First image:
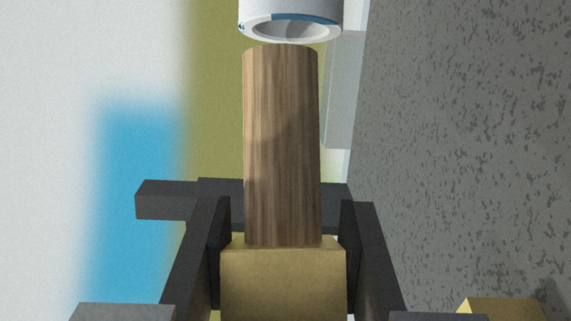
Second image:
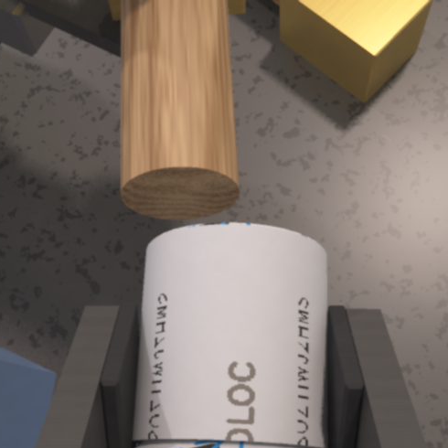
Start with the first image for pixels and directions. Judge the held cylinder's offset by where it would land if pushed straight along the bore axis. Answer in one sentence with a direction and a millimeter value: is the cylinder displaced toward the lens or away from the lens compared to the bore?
It is displaced 9.1 mm toward the lens.

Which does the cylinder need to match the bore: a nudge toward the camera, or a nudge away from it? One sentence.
It needs a nudge away from the camera.

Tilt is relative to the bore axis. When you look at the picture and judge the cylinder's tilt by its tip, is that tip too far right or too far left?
The tip is too far left.

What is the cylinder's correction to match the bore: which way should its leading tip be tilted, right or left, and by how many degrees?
Right, 3 degrees

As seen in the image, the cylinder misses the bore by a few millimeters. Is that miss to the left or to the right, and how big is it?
To the left, 2.5 mm

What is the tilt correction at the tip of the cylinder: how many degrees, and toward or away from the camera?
5° toward the camera

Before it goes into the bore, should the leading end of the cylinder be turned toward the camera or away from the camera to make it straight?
toward

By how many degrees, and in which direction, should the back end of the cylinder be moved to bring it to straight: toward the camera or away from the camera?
5°, away from the camera
